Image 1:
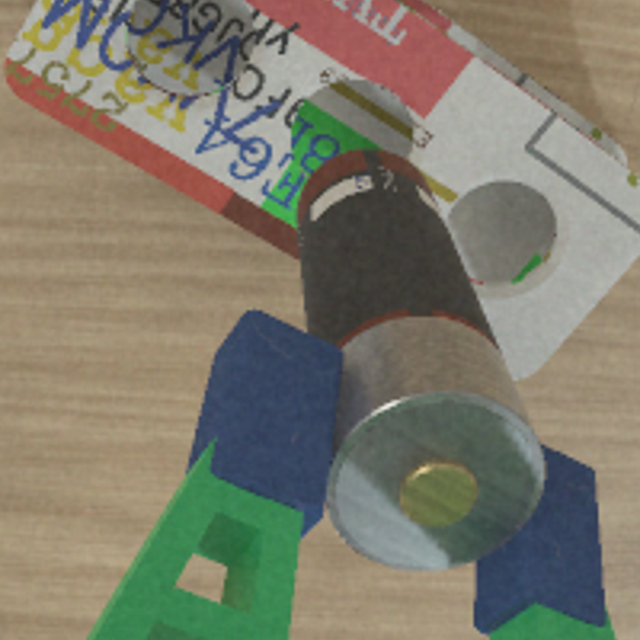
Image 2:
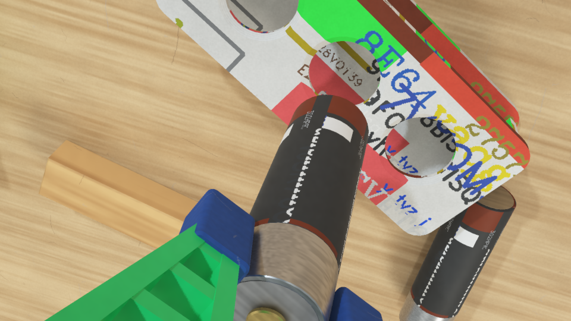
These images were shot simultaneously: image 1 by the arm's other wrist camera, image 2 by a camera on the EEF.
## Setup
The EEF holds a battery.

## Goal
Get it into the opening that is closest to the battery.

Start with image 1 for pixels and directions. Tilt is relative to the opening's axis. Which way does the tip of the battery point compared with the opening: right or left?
Left

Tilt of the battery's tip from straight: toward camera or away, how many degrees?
Away, 2°

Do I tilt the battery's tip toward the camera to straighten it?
Yes.
